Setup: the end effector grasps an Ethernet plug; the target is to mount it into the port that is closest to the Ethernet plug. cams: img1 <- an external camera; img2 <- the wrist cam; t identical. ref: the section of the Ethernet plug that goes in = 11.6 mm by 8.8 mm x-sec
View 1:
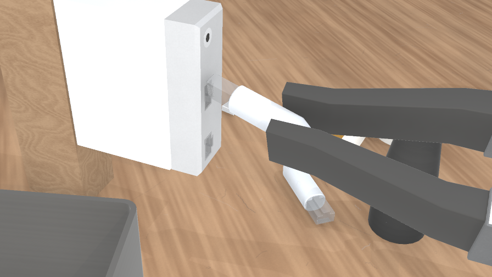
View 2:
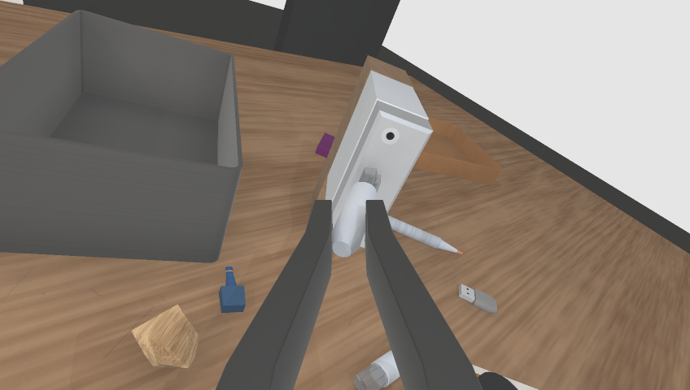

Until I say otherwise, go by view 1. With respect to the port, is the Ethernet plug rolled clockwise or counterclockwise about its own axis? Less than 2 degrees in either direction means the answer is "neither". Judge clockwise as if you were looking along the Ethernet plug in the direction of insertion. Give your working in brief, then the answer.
Across its tip, its midline runs from (205, 90) to (216, 79)
Matched to the port, that would run from (205, 88) to (216, 81)
So it's rolled about 21° counterclockwise
Answer: counterclockwise

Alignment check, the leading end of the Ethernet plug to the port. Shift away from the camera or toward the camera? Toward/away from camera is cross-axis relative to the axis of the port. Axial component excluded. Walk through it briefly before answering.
View 1: tip at (211, 84), port at (207, 95)
View 2: tip at (370, 177), port at (366, 184)
Let g be the gap along the axis, d the offset away from view 1's camera, and s the offset downward in view 1
s ≈ -5.3 mm
In view 1 it looks 0.4 mm out along the axis: 0.93 g + 0.36 d = 0.4
In view 2 it looks -4.0 mm out along the axis: 0.52 g + 0.73 d + 0.45 s = -4.0
Solving: g = 1.8 mm, d = -3.5 mm
Answer: away

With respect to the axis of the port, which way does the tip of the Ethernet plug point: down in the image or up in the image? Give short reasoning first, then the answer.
Tip at (211, 84)
30 mm back along its center line: (261, 112)
If it were straight, that would be at (269, 97)
The difference has a component of 16.1 px down in the image
At about 2.12 px/mm, that's 16.1 / 2.12 = 7.6 mm
Its tail end leans asin(7.6 / 30) = 15° that way, so its tip points up in the image
Answer: up

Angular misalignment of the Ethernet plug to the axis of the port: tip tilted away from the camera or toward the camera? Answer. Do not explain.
away

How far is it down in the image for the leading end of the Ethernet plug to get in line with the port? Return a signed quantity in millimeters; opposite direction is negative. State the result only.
5.3

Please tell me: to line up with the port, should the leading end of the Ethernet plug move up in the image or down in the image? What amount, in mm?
down, 5.3 mm
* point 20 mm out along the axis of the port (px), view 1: (245, 103)
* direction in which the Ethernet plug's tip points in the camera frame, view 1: [-0.81, -0.47, 0.35]
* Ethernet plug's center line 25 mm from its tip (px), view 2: (359, 205)
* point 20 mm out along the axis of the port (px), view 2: (368, 205)
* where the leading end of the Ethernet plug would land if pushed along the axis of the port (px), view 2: (370, 175)
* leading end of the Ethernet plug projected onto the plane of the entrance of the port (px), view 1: (207, 84)

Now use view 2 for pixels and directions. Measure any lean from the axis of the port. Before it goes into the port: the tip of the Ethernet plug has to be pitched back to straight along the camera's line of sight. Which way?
Away from the lens

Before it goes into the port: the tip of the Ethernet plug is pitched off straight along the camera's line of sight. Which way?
Toward the lens
